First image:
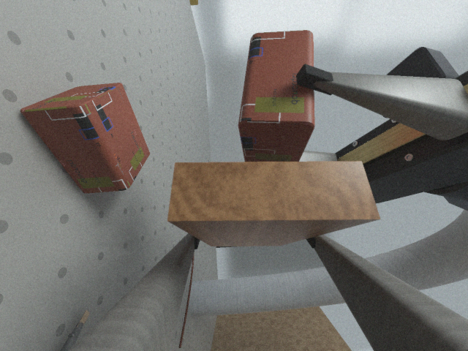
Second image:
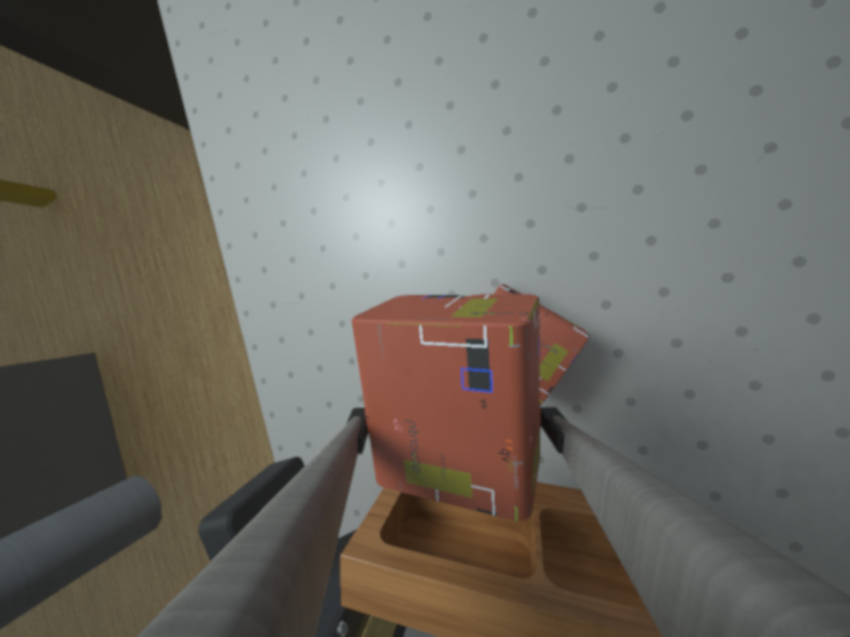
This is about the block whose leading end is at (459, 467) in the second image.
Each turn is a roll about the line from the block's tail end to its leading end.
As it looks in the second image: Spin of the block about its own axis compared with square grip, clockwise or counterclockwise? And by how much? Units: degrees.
23.9° clockwise
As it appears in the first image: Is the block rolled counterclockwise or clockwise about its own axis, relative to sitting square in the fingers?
counterclockwise
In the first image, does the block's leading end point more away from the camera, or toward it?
toward
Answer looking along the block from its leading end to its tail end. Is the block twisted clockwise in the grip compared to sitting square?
no
